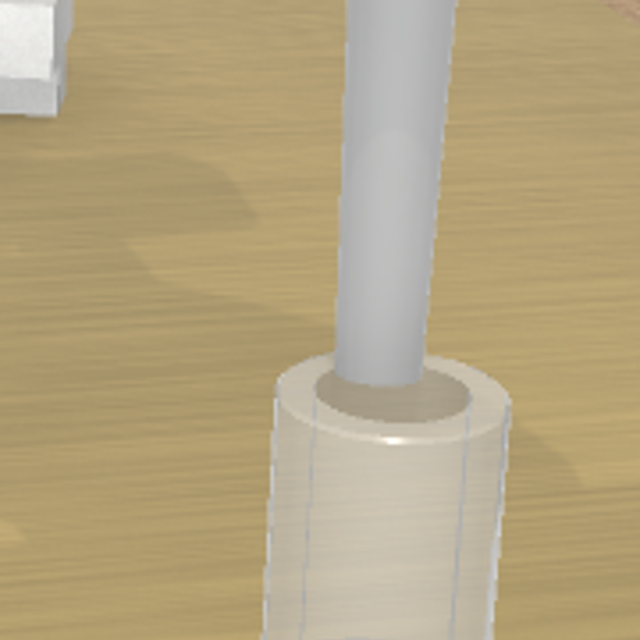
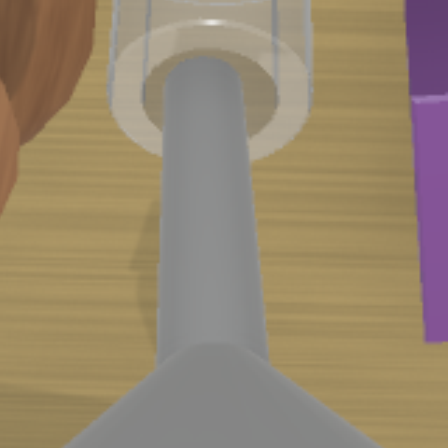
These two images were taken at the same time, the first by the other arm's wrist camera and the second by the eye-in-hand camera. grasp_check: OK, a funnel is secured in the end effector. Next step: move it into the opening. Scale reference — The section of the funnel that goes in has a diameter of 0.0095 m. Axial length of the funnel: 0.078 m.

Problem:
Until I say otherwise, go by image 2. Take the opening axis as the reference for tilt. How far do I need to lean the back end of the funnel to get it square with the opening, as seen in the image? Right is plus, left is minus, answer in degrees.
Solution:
-2°
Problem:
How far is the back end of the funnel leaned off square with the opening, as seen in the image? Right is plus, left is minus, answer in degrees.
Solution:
2°
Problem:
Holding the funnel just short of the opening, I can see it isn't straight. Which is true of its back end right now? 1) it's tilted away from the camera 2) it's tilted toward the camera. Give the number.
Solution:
2
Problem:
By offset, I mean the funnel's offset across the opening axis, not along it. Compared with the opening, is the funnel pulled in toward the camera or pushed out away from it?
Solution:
Pulled in
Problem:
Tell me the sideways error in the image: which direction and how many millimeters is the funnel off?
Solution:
Left, 1 mm
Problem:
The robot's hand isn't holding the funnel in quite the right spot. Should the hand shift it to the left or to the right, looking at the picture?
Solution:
It should shift it to the right.
